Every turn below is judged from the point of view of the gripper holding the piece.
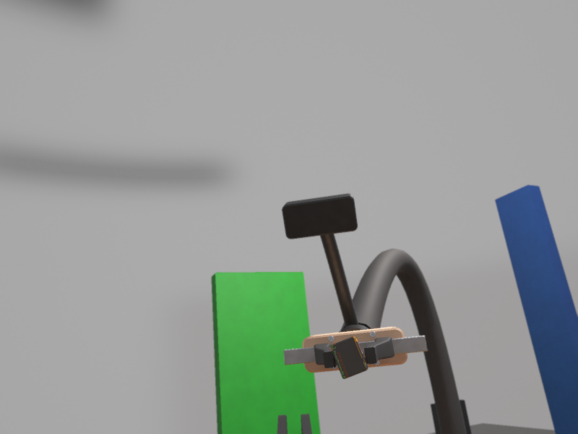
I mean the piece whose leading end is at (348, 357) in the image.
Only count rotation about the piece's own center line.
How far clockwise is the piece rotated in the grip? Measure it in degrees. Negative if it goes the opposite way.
15
